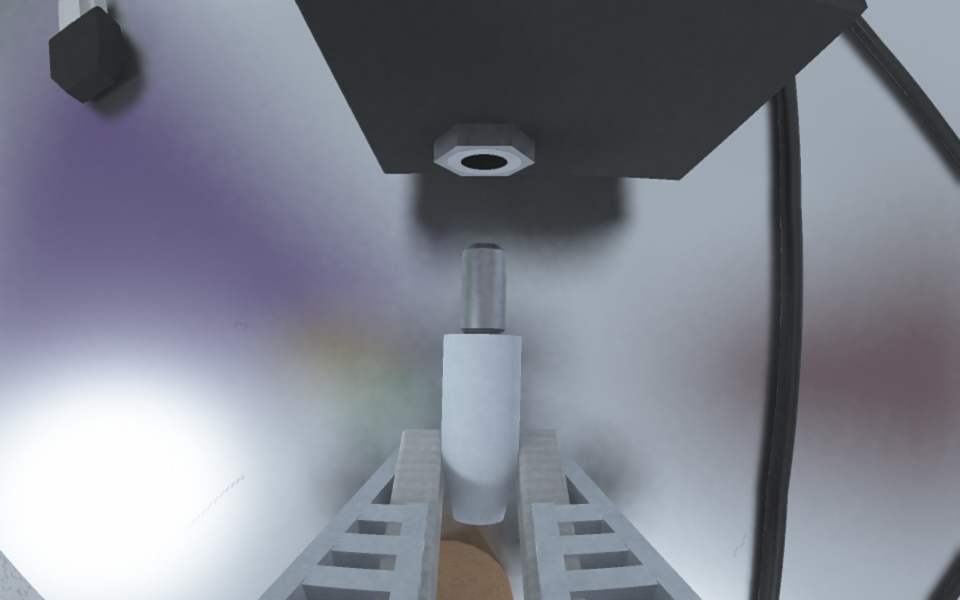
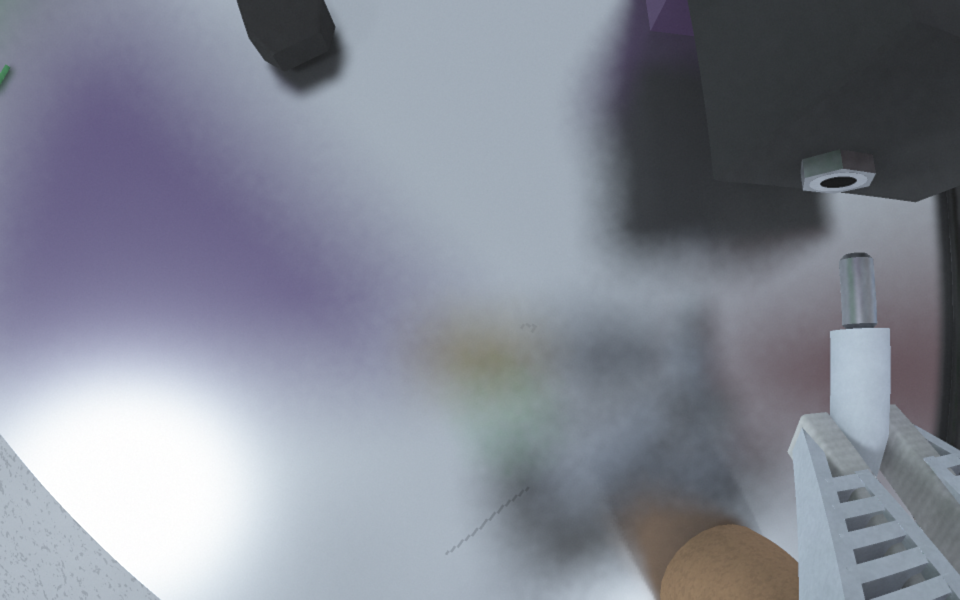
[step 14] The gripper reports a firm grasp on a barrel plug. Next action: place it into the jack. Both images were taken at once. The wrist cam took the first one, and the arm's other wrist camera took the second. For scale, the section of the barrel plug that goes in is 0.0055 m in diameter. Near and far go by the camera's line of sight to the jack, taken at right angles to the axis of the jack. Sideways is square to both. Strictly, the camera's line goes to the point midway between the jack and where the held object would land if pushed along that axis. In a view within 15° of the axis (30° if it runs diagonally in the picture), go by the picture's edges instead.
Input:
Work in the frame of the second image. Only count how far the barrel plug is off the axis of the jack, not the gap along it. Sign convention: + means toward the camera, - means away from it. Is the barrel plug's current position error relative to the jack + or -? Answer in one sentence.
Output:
The error is +.
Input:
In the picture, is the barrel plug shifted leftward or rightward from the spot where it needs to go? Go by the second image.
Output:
It's shifted rightward.
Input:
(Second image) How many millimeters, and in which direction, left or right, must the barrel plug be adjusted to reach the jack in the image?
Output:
1.4 mm, left
